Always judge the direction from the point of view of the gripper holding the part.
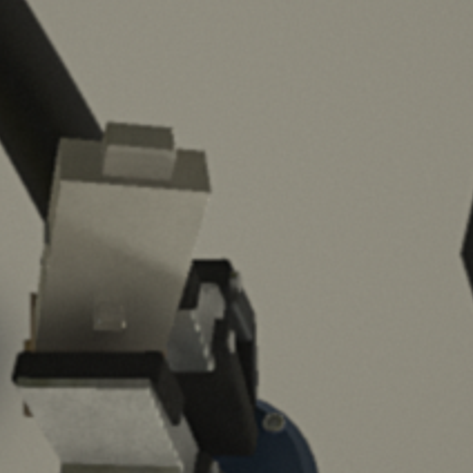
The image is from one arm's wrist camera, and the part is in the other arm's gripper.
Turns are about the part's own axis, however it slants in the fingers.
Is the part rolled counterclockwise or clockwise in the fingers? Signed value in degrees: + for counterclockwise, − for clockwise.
-11
